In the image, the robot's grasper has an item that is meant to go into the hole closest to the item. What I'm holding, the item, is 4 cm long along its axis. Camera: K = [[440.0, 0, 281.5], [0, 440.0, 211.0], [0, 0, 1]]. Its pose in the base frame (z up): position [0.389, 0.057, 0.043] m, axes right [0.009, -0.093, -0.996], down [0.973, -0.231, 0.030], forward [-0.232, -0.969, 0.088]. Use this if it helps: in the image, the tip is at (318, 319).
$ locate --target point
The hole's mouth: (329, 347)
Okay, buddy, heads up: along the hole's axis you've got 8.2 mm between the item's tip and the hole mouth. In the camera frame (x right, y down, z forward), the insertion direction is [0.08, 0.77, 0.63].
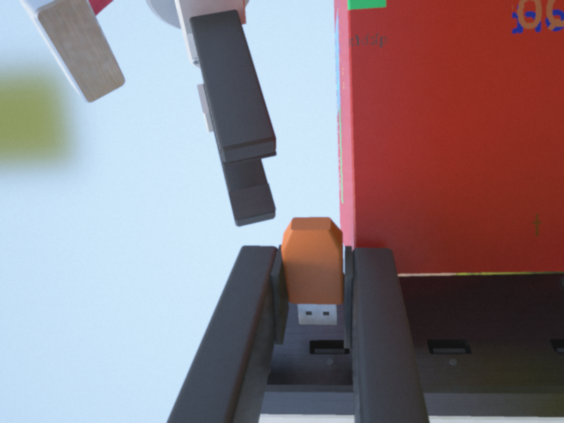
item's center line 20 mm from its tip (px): (315, 275)
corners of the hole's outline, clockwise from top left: (309, 340), (348, 339), (350, 354), (309, 354)
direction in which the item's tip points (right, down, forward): [0.10, 0.78, 0.61]
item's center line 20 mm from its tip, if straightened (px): (316, 276)
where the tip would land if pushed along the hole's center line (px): (319, 334)
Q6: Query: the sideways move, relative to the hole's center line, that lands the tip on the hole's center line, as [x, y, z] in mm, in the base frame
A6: [3.7, 2.8, -3.1]
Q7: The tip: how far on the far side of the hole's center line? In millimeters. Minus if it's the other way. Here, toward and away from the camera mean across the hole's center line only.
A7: 4.7
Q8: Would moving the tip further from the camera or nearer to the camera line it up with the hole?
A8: nearer
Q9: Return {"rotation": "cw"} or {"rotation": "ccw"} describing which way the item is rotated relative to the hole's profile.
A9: {"rotation": "cw"}
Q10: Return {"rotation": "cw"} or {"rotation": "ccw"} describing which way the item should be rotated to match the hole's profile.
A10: {"rotation": "ccw"}
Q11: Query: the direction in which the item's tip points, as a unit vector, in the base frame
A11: [0.62, -0.78, -0.03]
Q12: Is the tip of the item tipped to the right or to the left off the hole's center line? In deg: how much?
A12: right, 1°
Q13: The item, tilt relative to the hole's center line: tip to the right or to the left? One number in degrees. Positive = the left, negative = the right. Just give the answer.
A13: -1
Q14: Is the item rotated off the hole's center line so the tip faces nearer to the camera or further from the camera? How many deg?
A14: nearer, 1°
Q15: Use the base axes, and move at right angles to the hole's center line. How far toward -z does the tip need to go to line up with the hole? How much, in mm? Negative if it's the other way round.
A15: 3.1
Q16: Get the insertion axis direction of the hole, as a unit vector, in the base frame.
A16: [0.60, -0.80, 0.00]
